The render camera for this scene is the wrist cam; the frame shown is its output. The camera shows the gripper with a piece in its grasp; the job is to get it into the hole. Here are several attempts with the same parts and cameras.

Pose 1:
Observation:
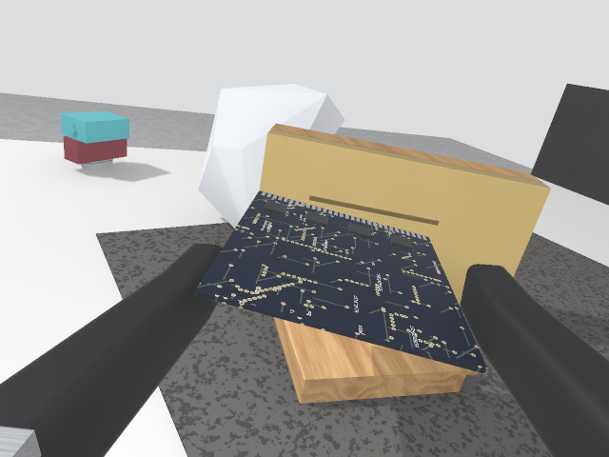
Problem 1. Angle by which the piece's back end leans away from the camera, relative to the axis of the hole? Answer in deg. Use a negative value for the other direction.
0
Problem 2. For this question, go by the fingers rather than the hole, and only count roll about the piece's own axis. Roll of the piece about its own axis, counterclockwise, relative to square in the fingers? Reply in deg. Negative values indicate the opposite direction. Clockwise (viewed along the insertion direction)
-12
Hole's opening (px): x=373, y=210
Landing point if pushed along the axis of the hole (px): x=344, y=176
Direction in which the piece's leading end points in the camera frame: [0.09, -0.38, 0.92]

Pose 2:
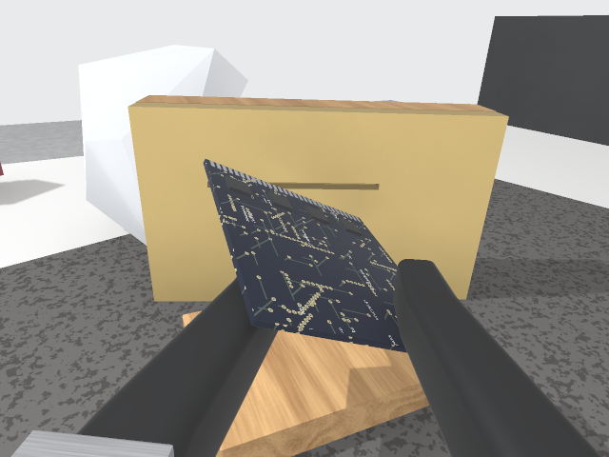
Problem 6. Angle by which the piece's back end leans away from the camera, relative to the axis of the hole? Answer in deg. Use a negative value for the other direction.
11
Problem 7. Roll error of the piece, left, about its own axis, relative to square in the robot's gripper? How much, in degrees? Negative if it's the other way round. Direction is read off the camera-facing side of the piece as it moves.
-30
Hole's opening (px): x=294, y=185
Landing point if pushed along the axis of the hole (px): x=288, y=181
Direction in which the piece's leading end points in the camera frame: [-0.31, -0.54, 0.78]

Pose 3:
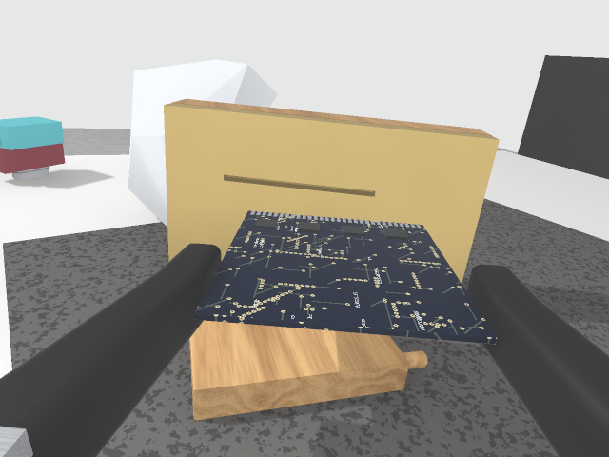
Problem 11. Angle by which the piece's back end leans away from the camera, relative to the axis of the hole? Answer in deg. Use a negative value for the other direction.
-2
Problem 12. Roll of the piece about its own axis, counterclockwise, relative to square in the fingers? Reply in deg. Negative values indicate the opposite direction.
-2
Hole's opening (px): x=298, y=185
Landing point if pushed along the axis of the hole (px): x=335, y=197
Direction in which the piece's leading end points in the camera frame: [0.04, -0.35, 0.94]

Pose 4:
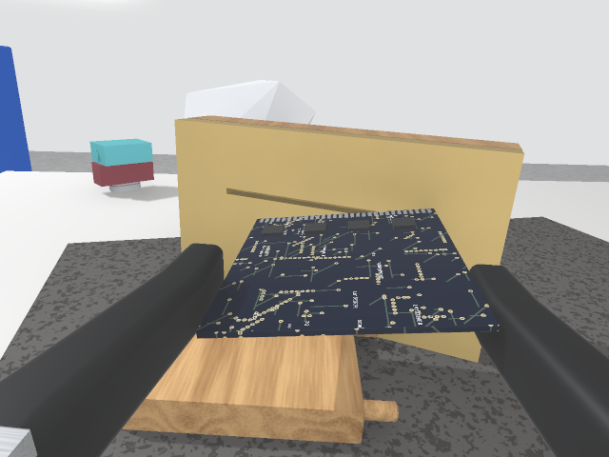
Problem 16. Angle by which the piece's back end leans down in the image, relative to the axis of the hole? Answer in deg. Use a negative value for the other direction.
4
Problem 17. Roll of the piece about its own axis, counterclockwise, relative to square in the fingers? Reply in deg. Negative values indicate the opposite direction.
8
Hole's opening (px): x=296, y=201
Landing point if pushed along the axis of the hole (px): x=350, y=209
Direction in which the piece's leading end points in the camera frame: [0.09, -0.38, 0.92]

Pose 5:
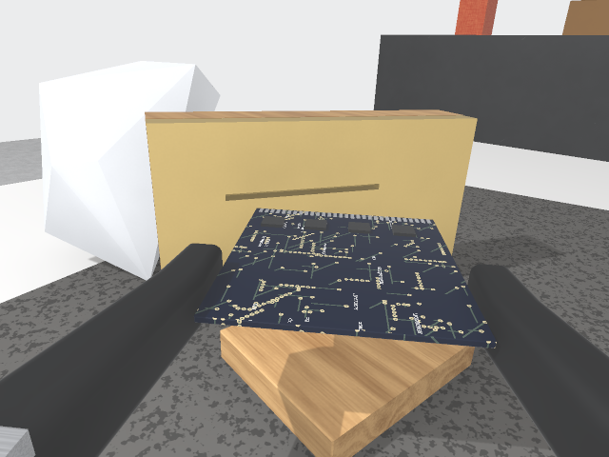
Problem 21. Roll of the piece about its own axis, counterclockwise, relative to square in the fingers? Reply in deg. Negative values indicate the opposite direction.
0
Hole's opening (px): x=307, y=191
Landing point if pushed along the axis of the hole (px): x=322, y=198
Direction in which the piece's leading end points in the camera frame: [0.09, -0.38, 0.92]

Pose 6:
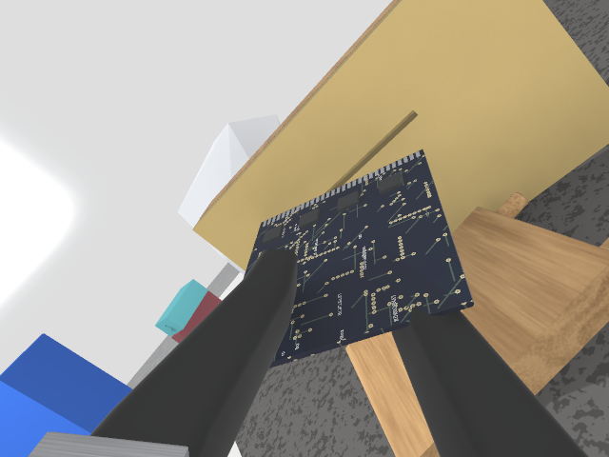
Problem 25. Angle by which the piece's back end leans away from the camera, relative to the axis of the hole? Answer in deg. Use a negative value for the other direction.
6
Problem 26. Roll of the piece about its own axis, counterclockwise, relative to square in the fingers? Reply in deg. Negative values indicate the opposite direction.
31
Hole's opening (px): x=345, y=178
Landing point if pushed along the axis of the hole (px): x=337, y=186
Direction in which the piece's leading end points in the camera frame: [0.09, -0.57, 0.82]

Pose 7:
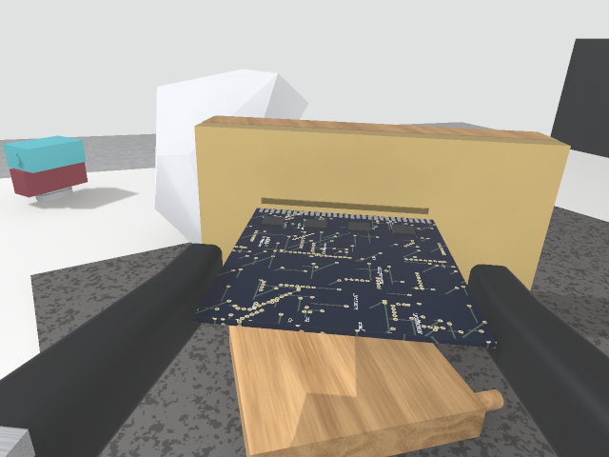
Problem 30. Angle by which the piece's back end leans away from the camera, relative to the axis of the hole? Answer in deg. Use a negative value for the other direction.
0
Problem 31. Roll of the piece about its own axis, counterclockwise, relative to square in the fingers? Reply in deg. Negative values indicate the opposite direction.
0
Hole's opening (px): x=343, y=205
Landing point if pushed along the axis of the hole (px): x=343, y=205
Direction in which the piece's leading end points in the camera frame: [0.09, -0.38, 0.92]

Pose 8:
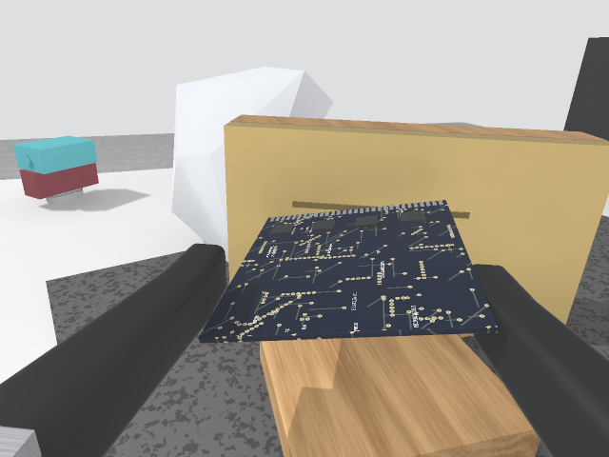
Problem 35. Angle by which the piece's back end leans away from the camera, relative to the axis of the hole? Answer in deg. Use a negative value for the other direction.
2
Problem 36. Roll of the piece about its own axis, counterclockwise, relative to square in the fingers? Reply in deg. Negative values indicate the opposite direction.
12
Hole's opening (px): x=379, y=209
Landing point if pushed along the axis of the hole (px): x=353, y=207
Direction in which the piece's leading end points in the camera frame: [0.15, -0.42, 0.90]
